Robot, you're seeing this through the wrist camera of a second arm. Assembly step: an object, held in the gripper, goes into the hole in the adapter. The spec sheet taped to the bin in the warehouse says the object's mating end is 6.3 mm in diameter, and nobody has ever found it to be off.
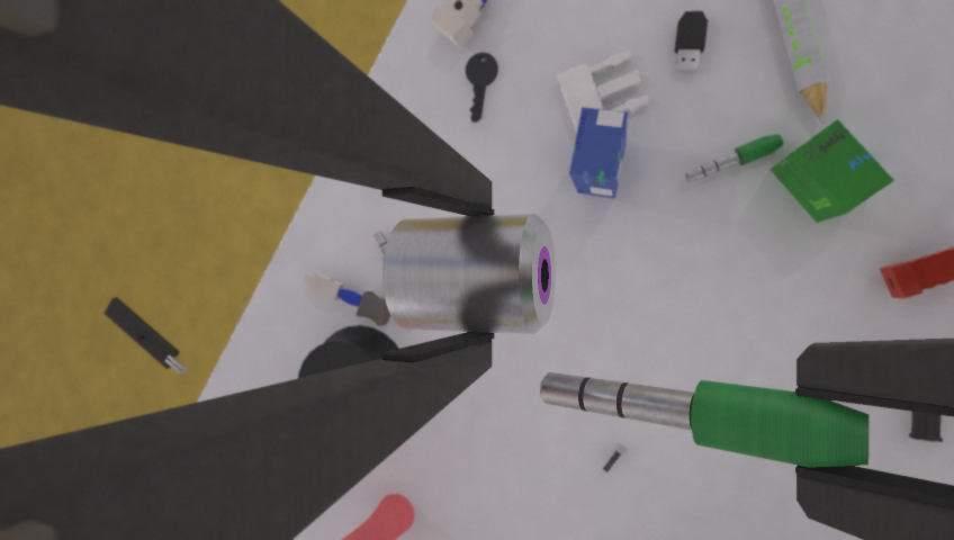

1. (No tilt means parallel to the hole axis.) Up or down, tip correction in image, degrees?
Down 2°
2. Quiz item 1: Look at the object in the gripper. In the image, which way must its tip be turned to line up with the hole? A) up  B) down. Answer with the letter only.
B
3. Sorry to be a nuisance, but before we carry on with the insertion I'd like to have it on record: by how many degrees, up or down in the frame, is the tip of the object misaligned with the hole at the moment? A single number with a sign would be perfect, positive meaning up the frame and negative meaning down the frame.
+2°
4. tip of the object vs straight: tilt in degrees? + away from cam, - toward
+18°
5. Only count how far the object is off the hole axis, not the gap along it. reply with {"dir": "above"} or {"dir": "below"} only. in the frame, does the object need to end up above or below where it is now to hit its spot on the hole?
{"dir": "above"}
